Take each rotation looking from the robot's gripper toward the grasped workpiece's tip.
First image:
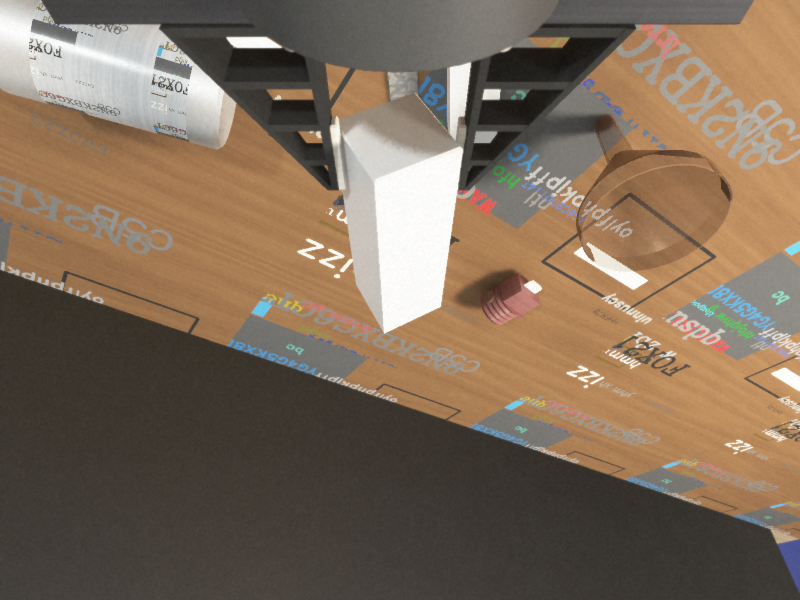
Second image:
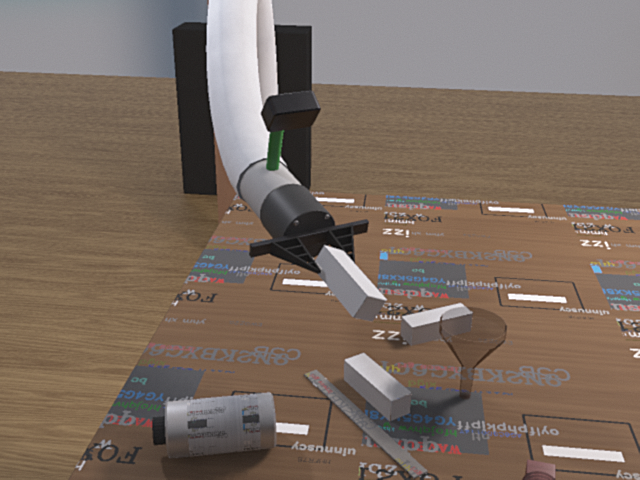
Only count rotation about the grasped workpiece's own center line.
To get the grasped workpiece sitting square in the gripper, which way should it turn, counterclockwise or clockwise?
Clockwise

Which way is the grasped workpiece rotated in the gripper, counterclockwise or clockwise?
Counterclockwise

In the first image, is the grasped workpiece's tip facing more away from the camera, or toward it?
Away

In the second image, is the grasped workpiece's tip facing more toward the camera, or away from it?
Toward
